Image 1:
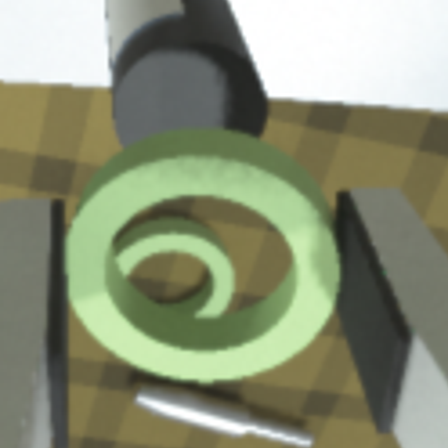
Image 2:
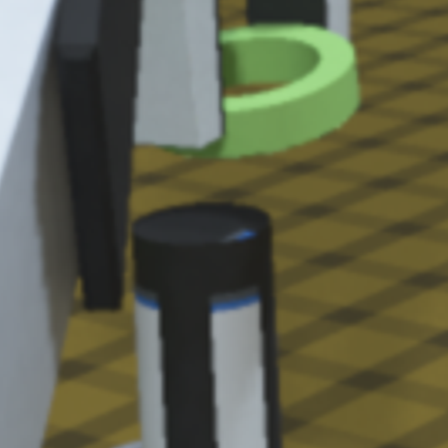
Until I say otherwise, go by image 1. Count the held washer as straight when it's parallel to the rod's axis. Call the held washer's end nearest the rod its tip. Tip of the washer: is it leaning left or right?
Right.
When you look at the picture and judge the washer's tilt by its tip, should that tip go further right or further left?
The tip should go further left.
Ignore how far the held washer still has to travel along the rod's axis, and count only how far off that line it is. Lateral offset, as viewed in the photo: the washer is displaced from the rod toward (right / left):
Left
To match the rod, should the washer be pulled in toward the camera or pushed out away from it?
Pulled in
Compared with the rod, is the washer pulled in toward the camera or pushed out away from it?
Pushed out
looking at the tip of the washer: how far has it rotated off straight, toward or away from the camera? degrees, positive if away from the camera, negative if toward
+2°
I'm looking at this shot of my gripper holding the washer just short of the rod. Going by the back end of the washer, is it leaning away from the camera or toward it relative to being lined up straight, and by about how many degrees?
Toward the camera, 2°
